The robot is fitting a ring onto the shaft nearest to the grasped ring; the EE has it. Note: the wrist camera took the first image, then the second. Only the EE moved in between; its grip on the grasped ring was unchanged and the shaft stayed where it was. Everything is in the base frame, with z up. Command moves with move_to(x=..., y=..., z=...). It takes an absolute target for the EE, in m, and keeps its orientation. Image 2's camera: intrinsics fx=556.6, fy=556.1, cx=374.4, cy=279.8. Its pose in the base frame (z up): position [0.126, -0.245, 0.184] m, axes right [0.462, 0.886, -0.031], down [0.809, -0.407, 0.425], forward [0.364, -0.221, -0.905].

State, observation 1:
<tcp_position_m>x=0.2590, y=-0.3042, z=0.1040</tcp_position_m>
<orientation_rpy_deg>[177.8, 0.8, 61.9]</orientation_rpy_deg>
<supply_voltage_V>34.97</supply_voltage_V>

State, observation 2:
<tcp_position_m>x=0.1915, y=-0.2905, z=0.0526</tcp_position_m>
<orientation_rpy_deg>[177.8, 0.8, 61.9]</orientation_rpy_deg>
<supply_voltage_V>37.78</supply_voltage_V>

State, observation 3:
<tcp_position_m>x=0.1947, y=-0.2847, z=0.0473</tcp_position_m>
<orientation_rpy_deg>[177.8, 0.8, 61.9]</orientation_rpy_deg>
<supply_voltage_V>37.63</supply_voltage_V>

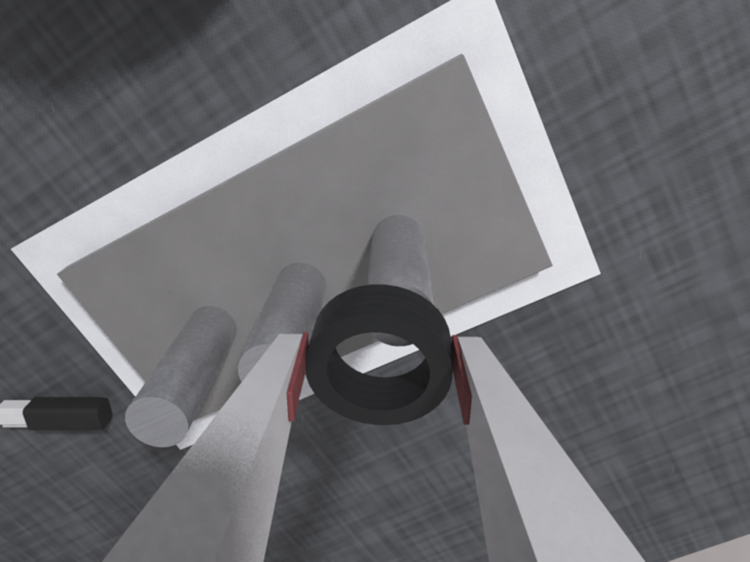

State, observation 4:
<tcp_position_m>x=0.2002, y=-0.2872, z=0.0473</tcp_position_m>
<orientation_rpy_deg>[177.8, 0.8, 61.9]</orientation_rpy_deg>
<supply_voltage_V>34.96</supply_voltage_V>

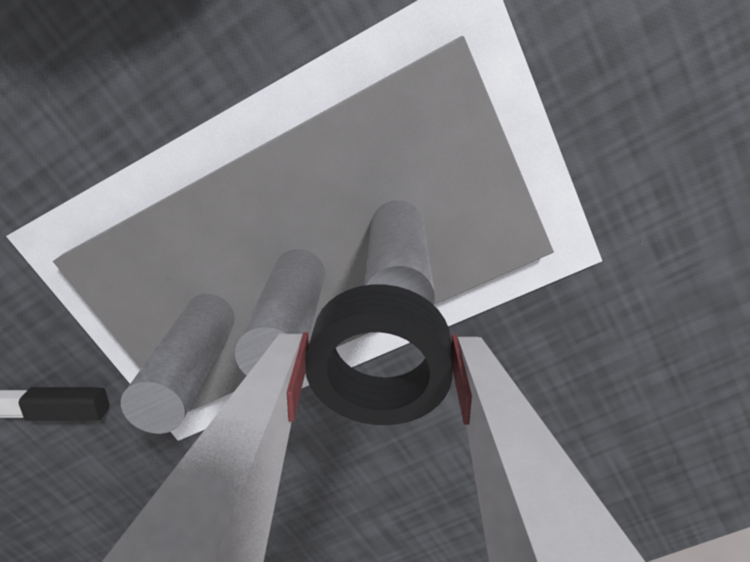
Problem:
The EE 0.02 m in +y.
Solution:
move_to(x=0.2002, y=-0.2672, z=0.0473)

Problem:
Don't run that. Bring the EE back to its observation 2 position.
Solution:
move_to(x=0.1915, y=-0.2905, z=0.0526)
